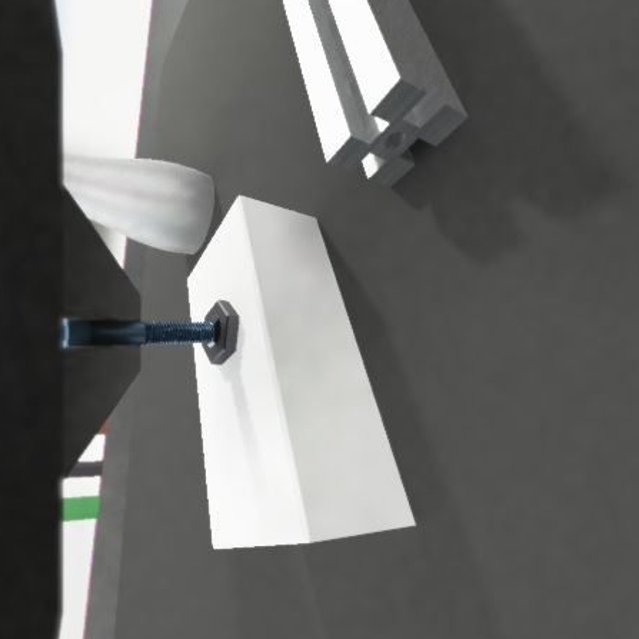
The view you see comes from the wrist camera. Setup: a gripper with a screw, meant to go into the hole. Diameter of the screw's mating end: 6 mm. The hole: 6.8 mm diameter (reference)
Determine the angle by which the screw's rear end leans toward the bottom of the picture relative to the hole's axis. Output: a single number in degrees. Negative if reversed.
6.1
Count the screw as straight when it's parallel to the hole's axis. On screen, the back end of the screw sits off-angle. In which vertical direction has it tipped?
Down
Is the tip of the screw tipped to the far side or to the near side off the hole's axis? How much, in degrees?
0.4° to the far side
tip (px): (210, 332)
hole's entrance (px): (213, 331)
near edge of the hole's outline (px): (218, 332)
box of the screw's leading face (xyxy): [206, 322, 215, 343]
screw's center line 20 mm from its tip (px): (136, 332)
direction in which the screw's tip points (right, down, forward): [0.90, 0.00, 0.43]
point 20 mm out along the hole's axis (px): (140, 323)
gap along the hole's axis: 0.8 mm
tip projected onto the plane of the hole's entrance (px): (213, 333)
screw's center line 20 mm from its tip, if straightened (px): (137, 324)
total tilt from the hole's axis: 6.1°
